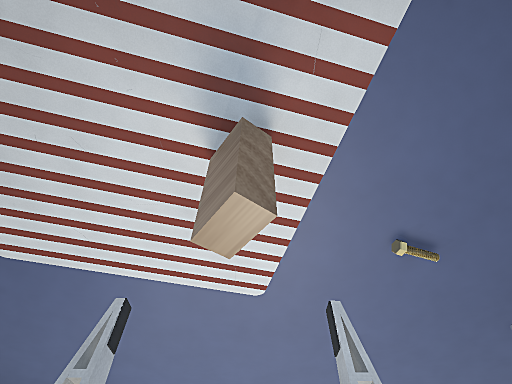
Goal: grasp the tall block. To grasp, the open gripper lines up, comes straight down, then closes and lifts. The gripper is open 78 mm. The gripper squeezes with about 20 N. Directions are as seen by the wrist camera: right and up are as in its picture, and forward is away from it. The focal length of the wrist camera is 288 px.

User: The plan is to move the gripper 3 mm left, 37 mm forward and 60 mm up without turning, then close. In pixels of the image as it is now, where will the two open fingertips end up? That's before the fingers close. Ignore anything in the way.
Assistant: (155, 160) and (304, 162)

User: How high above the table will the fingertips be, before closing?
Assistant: 52 mm

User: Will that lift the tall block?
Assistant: No
